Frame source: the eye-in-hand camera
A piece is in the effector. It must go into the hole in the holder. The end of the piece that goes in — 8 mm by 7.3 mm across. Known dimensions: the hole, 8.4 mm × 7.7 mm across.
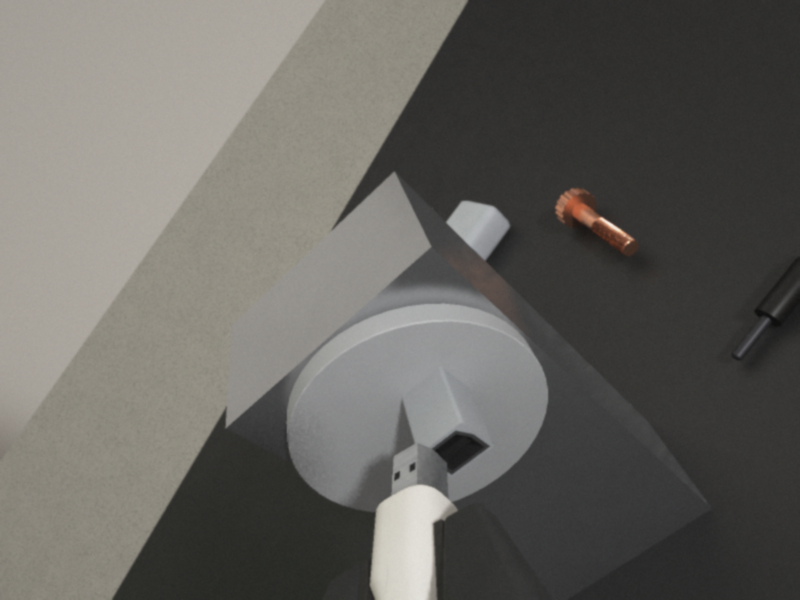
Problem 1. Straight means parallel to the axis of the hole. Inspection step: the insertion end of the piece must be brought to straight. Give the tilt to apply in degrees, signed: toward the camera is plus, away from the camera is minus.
8°

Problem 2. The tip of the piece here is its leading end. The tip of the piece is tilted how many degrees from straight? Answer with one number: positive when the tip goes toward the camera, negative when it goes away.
-8°

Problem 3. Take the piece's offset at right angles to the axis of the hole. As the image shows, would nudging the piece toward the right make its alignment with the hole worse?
No

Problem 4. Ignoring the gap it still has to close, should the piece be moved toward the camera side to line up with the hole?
No

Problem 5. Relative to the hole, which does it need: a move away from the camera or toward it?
away

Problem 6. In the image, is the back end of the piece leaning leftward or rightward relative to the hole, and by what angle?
Leftward, 12°

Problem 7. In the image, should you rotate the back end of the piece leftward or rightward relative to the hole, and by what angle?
Rightward, 12°
